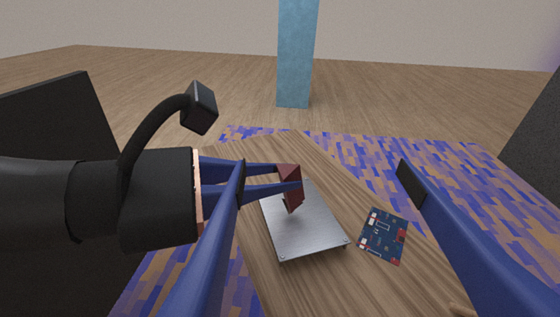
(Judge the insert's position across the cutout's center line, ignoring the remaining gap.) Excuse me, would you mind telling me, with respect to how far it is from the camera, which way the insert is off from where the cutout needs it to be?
Too near the camera
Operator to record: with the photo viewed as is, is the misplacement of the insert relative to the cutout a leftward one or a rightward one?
Rightward
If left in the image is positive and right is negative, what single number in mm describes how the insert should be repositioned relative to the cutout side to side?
+2.7 mm
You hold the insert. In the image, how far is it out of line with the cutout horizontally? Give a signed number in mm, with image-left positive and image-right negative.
-2.7 mm
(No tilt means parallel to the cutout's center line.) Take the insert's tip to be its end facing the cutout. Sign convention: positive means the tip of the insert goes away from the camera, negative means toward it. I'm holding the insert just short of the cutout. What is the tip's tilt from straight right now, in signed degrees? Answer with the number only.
9
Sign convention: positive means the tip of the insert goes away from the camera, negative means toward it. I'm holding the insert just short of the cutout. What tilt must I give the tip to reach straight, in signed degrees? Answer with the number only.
-9
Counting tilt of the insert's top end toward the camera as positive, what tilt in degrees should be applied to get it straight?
-9°
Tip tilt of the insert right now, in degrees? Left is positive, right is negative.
-11°
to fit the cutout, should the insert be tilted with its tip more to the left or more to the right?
left
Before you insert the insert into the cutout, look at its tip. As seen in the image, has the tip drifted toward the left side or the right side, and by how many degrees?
The right side, 11 degrees
